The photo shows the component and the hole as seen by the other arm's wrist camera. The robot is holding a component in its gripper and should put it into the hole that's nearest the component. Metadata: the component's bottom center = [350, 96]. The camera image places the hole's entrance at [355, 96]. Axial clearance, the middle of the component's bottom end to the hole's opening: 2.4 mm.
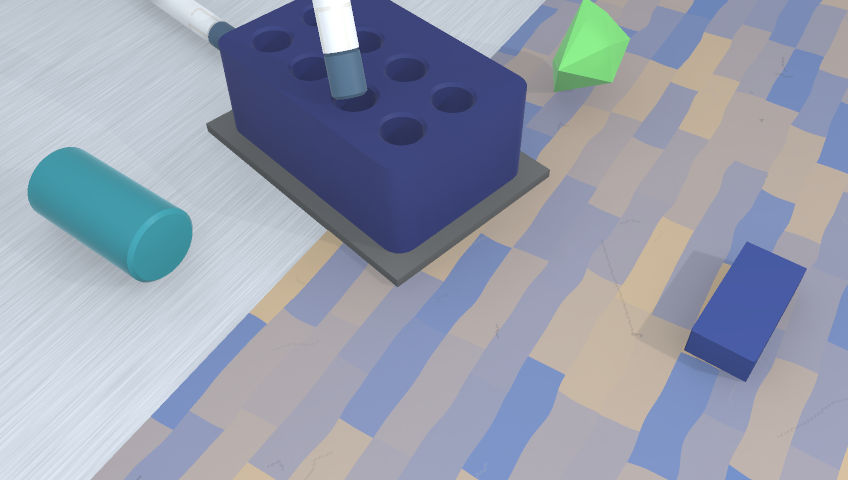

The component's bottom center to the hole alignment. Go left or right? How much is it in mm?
Right, 1 mm
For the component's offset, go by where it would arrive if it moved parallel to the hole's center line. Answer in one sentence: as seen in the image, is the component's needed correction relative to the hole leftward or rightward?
Its needed correction is rightward.
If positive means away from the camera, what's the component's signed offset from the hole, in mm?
-3 mm
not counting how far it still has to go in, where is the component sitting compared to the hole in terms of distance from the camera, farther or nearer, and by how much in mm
nearer, 3 mm
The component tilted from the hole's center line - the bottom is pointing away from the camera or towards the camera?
Towards
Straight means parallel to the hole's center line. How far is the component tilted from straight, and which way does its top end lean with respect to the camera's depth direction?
30 degrees, top end away from the camera
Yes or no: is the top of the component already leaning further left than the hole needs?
yes
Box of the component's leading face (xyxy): [335, 92, 364, 99]
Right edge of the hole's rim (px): [376, 94]
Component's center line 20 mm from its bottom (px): [336, 29]
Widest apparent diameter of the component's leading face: 29 px
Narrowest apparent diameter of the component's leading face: 4 px
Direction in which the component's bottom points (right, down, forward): [0.17, 0.94, 0.30]
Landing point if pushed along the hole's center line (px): [350, 102]
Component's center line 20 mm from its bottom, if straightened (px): [345, 39]
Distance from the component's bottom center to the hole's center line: 3 mm
